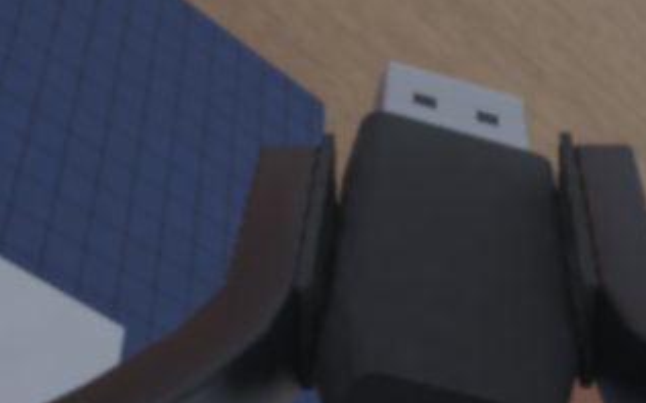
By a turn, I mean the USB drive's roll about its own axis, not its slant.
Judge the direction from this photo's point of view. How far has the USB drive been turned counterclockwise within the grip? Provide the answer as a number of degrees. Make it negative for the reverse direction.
-18
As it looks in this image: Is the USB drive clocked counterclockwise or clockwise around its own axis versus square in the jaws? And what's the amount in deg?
18 degrees clockwise
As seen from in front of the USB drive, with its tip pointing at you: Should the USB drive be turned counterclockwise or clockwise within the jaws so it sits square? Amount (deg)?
18 degrees clockwise
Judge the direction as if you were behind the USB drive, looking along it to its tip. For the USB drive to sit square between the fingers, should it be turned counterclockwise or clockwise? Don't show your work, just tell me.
Counterclockwise
